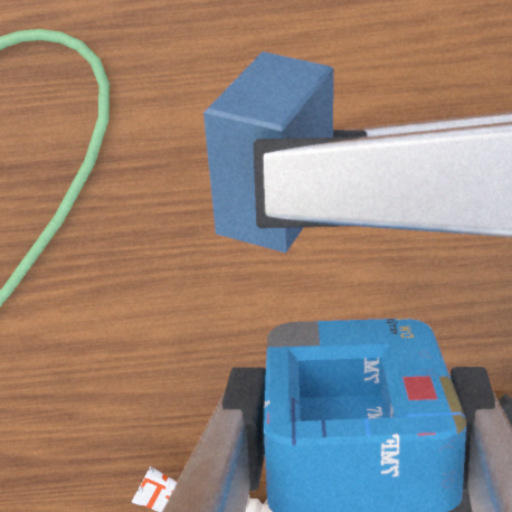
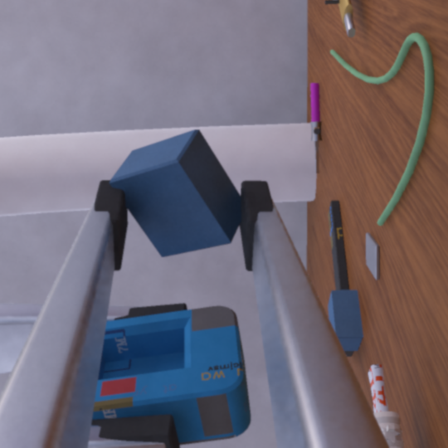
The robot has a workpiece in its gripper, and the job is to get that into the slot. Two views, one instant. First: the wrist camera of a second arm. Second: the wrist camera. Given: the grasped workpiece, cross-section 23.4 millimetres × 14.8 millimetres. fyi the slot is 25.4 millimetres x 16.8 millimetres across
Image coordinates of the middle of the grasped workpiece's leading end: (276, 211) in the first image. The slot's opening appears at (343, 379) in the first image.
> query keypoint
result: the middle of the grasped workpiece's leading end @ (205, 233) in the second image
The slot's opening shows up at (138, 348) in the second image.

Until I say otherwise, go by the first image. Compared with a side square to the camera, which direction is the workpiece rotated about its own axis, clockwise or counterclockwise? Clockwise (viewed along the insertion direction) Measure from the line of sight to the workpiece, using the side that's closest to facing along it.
Clockwise
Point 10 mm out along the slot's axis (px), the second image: (131, 319)
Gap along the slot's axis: 26 mm
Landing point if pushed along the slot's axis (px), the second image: (219, 309)
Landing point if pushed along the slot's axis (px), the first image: (280, 329)
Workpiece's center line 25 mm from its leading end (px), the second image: (158, 163)

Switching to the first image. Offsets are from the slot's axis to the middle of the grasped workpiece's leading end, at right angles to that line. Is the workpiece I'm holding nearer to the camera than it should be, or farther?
It's farther than it should be.

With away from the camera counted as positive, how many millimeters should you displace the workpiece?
-23 mm

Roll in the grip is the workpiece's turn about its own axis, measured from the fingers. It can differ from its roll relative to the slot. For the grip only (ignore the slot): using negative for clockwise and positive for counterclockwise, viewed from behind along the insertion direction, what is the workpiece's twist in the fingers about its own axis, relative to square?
-25°

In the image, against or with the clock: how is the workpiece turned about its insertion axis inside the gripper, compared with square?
with the clock
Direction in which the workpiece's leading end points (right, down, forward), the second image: [0.50, 0.79, 0.36]
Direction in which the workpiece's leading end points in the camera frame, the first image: [-0.04, 0.73, 0.68]

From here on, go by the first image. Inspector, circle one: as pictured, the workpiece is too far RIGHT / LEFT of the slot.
Left

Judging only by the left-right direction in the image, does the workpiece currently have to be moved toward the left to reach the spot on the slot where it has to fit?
No

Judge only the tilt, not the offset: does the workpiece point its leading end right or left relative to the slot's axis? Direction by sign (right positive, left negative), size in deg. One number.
0

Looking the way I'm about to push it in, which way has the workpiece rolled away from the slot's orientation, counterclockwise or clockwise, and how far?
Clockwise, 25°.

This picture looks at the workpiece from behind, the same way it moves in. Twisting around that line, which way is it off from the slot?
Clockwise.
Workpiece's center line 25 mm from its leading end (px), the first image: (271, 101)

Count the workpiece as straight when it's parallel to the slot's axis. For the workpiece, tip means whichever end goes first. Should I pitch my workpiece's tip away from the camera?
No.

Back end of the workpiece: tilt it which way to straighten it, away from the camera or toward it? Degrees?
Away from the camera, 20°
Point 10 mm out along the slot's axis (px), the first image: (343, 331)

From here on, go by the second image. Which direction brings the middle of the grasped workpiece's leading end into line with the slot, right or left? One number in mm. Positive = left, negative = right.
25

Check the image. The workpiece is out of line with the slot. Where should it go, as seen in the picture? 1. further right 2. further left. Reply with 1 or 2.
2

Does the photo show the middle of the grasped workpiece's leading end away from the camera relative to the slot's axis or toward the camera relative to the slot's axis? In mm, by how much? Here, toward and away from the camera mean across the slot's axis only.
Away, 8 mm

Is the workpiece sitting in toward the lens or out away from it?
out
